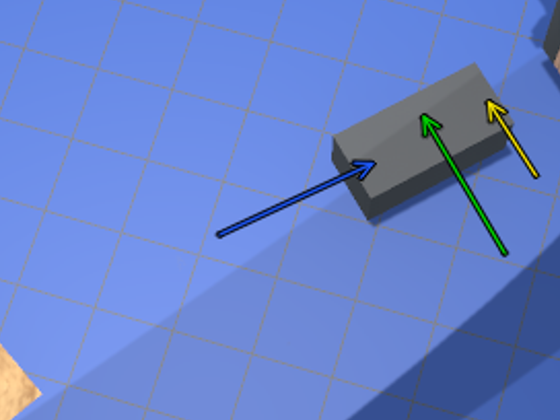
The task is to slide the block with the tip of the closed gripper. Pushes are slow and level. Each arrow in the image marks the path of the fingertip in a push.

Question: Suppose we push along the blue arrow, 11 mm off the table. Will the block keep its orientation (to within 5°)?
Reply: Yes.
